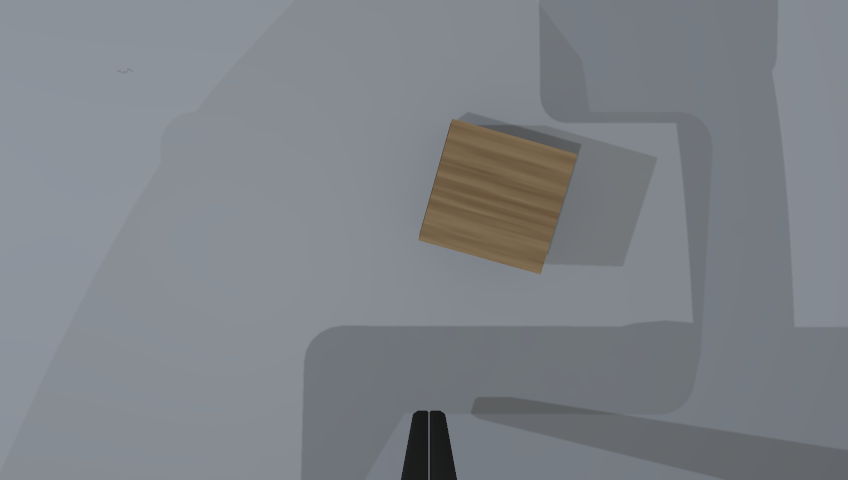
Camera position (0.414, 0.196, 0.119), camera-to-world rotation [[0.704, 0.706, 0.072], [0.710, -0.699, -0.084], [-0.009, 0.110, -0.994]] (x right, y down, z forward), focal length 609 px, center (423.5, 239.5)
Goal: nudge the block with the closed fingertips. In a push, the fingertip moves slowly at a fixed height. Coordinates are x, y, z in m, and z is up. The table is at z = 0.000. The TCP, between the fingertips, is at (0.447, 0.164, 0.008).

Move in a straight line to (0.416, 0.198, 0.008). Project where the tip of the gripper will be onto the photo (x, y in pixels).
(442, 173)

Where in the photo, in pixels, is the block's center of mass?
(493, 196)

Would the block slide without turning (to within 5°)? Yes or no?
No
